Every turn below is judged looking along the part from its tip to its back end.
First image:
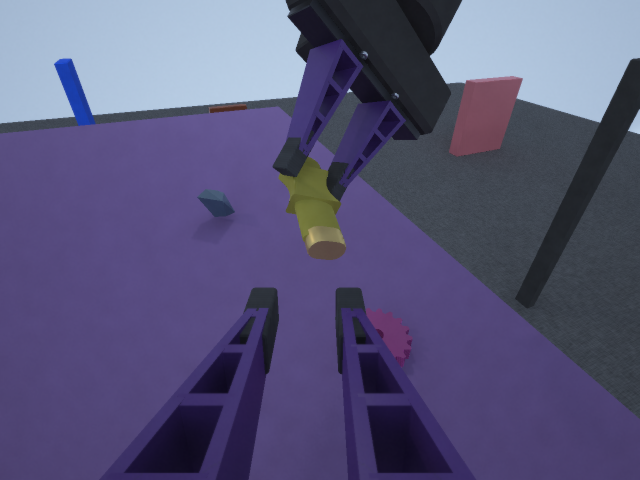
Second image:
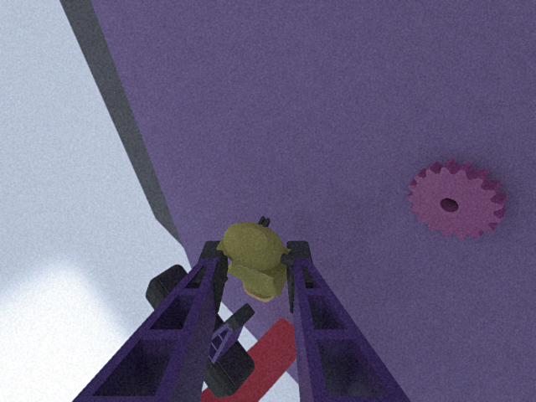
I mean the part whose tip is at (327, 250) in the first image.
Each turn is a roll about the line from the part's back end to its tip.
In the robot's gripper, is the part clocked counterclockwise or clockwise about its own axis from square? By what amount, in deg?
26 deg counterclockwise

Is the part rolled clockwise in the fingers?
no
